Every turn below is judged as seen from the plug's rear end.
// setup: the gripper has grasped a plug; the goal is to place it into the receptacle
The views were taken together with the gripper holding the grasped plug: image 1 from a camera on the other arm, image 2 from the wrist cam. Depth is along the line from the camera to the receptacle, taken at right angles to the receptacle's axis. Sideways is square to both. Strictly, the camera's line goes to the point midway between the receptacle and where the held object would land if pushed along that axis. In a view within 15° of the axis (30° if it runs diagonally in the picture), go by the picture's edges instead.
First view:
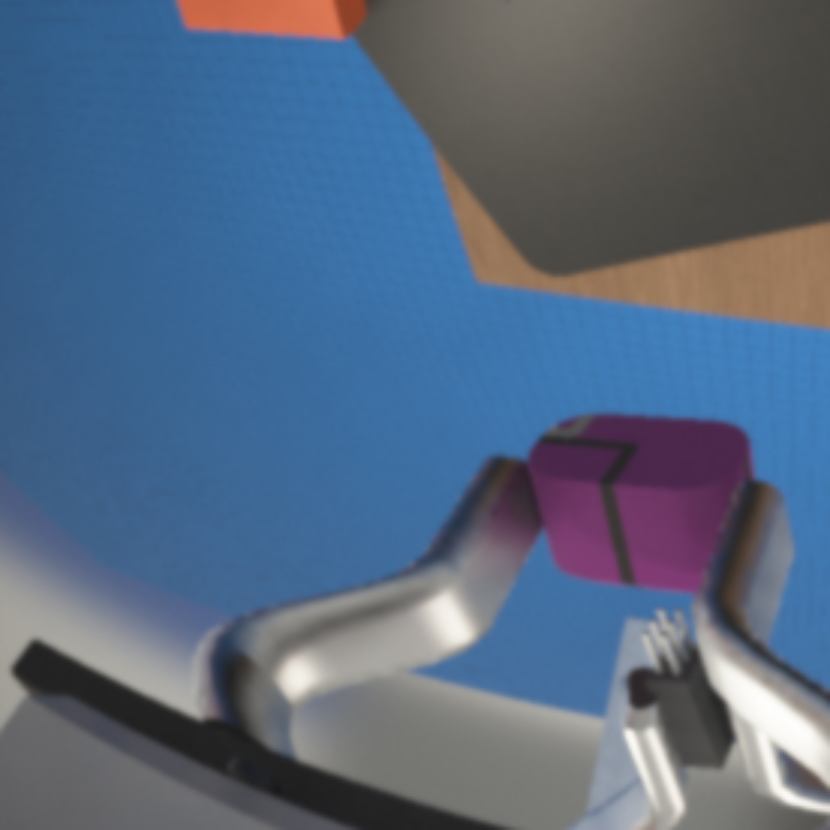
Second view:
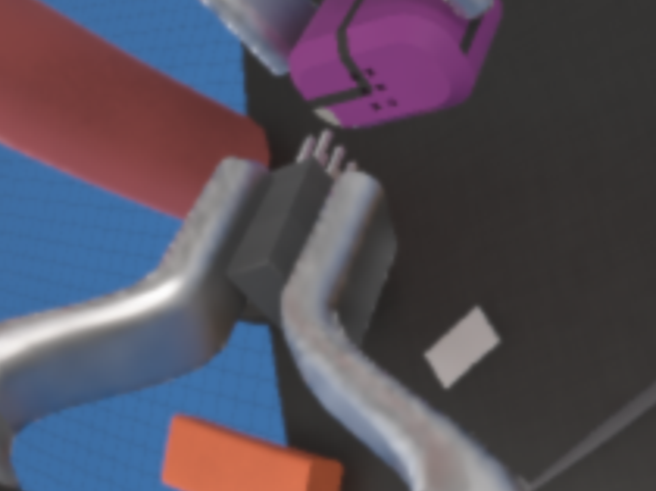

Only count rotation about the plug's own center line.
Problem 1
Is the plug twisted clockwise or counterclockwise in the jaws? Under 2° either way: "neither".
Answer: Counterclockwise
